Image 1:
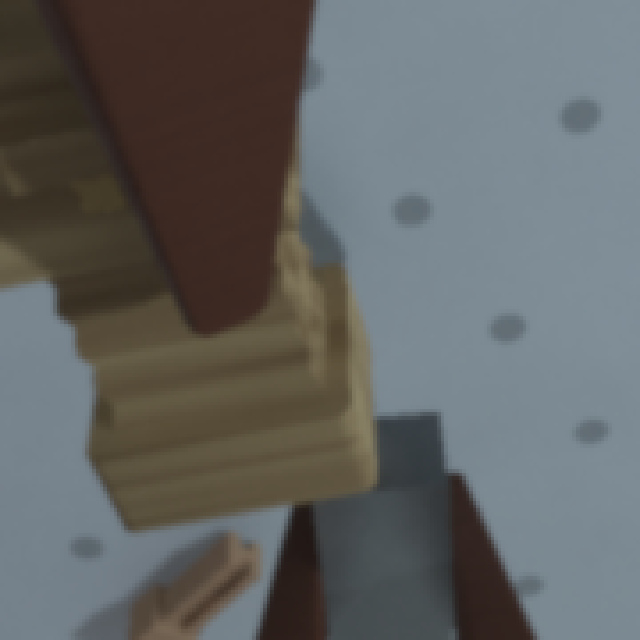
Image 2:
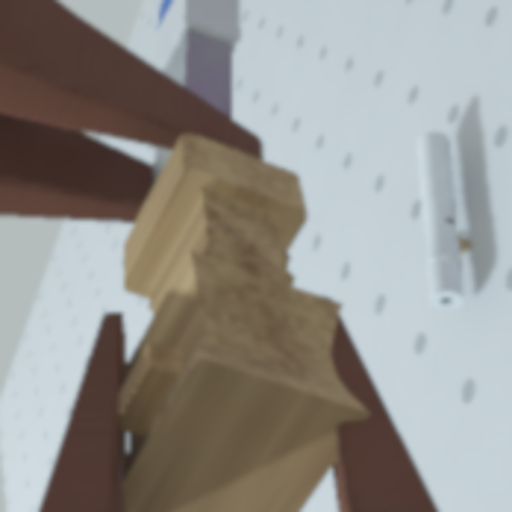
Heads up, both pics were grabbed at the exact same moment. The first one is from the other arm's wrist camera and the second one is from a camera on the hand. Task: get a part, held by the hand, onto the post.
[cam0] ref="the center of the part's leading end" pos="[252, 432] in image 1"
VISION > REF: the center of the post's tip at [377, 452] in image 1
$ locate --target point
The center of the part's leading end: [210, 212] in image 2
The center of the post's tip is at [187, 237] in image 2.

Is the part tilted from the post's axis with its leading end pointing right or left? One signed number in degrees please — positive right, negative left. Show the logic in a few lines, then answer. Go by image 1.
Leading end at [252, 432]
10 mm back along its center line: [219, 351]
If it were straight, that would be at [239, 349]
The difference has a component of 20.4 px left
At about 12.22 px/mm, that's 20.4 / 12.22 = 1.7 mm
Its rear end leans asin(1.7 / 10) = 10° that way, so its leading end points right
Answer: 10
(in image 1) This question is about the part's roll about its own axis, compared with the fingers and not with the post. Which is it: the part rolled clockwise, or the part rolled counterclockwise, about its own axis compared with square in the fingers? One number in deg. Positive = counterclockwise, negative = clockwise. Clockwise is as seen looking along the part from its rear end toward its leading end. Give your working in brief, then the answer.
Across its leading end, its midline runs from [133, 454] to [374, 409]
Square in the fingers, that would run from [142, 498] to [357, 369]
So it's rolled about 29° clockwise
Answer: -29
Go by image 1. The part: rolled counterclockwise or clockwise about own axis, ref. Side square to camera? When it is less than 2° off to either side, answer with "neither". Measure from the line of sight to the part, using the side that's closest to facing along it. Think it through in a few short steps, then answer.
Across its leading end, its midline runs from [133, 454] to [374, 409]
Square to the camera, that would run from [135, 482] to [367, 382]
So it's rolled about 18° clockwise
Answer: Clockwise
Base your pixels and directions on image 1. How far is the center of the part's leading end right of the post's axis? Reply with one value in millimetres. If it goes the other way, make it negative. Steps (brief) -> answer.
Leading end at [252, 432], post at [377, 452]
Gap along the axis ≈ 5.1 mm
Pushed straight on, it lands at [259, 471]
Its miss has a component of 120.1 px left
Scale that way ≈ 11.22 px/mm
Offset = 120.1 / 11.22 = 10.7 mm
Answer: -10.7
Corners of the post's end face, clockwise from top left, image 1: [309, 422], [439, 411], [449, 484], [312, 495]
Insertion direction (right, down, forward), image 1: [0.05, 0.78, 0.63]
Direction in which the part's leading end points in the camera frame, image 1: [0.21, 0.76, 0.62]
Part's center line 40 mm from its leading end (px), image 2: [231, 418]
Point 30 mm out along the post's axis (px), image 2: [180, 402]
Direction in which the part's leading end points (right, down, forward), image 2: [-0.05, -0.47, 0.88]
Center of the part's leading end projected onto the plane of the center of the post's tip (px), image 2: [211, 187]
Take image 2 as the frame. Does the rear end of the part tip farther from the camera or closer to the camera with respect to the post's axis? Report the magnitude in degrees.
Closer, 9°
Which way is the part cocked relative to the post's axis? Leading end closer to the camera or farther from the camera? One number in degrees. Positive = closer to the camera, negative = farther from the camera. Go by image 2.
-9
